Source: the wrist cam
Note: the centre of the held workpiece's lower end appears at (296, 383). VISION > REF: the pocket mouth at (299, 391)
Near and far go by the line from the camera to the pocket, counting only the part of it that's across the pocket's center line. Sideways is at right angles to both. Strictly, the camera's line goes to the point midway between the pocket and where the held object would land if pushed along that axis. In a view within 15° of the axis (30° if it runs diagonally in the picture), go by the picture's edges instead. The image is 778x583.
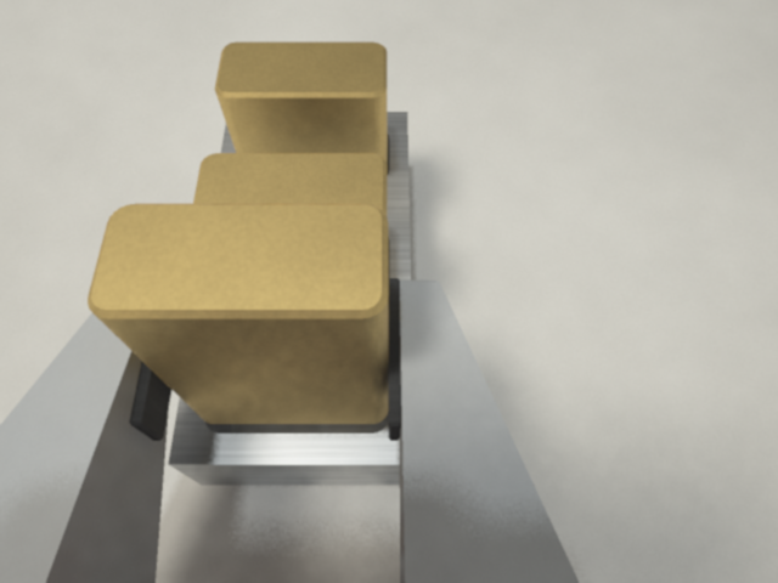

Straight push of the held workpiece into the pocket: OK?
Yes. It's lined up and straight, so guide it straight in.

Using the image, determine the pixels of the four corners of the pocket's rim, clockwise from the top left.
(214, 351), (389, 351), (389, 433), (202, 433)

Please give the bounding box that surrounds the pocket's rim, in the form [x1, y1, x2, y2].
[202, 351, 389, 433]

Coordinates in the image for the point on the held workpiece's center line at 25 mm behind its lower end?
(277, 338)

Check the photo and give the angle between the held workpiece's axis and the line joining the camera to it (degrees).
20°

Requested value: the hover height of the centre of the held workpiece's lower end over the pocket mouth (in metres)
0.0062 m

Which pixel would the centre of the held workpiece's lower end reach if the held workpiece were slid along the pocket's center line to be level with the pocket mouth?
(300, 392)

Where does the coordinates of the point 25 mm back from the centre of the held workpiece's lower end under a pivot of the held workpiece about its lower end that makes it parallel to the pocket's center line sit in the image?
(277, 338)
